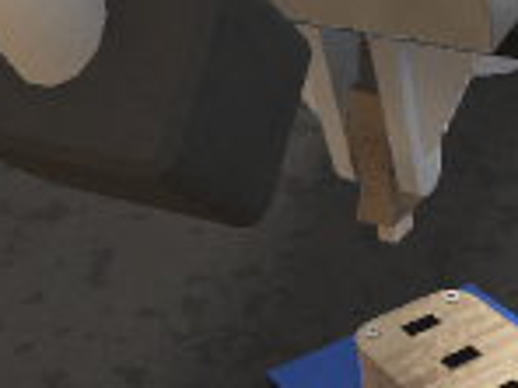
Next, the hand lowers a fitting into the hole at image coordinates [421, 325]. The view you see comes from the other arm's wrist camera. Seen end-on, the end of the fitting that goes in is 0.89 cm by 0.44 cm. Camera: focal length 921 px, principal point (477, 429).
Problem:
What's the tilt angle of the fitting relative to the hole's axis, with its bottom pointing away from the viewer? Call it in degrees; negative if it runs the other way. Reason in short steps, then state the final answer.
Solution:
Bottom at (396, 233)
20 mm back along its center line: (388, 155)
If it were straight, that would be at (389, 156)
The difference has a component of 0.4 px away from the viewer
At about 2.0 px/mm, that's 0.4 / 2.0 = 0.2 mm
Its top leans asin(0.2 / 20) = 1° that way, so its bottom points toward the viewer
=> -1

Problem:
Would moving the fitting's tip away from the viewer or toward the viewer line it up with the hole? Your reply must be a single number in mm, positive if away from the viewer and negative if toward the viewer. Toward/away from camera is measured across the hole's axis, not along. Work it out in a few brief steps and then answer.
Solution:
Bottom at (396, 233), hole at (421, 325)
Gap along the axis ≈ 22.9 mm
Pushed straight in, it lands at (403, 310)
Its miss has a component of 15.3 px away from the viewer
Scale that way ≈ 2.28 px/mm
Offset = 15.3 / 2.28 = 6.7 mm
=> -6.7

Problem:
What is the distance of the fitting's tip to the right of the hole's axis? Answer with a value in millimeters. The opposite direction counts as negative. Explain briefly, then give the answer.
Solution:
Bottom at (396, 233), hole at (421, 325)
Gap along the axis ≈ 22.9 mm
Pushed straight in, it lands at (403, 310)
Its miss has a component of 16.9 px to the left
Scale that way ≈ 3.9 px/mm
Offset = 16.9 / 3.9 = 4.3 mm
=> -4.3

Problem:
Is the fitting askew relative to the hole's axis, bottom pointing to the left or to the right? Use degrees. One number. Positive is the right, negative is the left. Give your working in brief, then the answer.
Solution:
Bottom at (396, 233)
20 mm back along its center line: (388, 155)
If it were straight, that would be at (389, 156)
The difference has a component of 0.6 px to the left
At about 4.4 px/mm, that's 0.6 / 4.4 = 0.1 mm
Its top leans asin(0.1 / 20) = 0° that way
=> 0

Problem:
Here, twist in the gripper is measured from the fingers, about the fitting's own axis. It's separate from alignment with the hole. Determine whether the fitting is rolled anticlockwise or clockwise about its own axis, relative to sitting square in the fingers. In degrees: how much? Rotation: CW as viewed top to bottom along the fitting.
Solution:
Hard to tell from this view: probably between 19° clockwise and 20° anticlockwise. A closer look or another angle would help.

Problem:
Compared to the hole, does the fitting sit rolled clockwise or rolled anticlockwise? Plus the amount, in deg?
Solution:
Unclear from this view: probably between 5° anticlockwise and 45° anticlockwise. I'd look again from closer, or from another side.
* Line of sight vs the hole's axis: 54°
